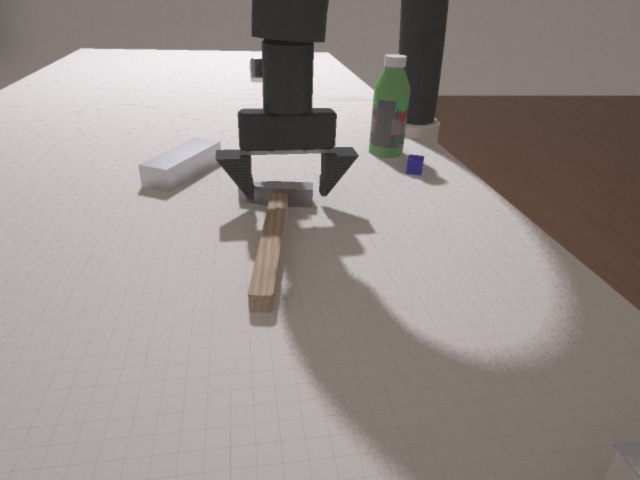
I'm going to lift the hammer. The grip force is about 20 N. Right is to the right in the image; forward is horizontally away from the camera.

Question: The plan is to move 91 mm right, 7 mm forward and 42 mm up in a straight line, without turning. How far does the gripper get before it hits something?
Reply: About 10 mm
